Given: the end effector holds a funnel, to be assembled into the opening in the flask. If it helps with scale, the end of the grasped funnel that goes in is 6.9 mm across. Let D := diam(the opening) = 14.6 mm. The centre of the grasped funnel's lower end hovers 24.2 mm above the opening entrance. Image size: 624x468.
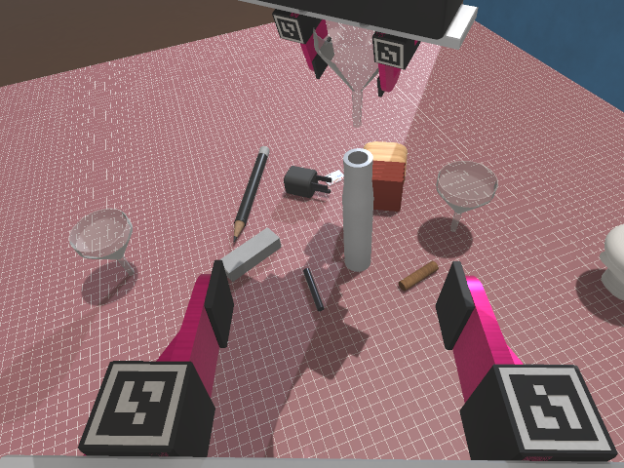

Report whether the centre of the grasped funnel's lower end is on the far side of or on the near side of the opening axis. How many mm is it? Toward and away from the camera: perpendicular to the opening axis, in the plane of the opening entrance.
4.8 mm to the far side

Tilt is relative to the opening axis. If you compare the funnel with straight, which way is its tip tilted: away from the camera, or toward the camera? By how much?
Away from the camera, 2 degrees

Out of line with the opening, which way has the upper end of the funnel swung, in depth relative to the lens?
Toward the lens
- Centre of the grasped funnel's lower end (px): (356, 125)
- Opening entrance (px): (358, 157)
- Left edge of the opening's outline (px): (347, 157)
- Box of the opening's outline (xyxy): [347, 151, 368, 164]
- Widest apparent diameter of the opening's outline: 20 px
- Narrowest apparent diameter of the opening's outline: 13 px
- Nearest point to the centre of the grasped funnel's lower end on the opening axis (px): (358, 129)
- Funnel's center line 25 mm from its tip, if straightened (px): (356, 91)
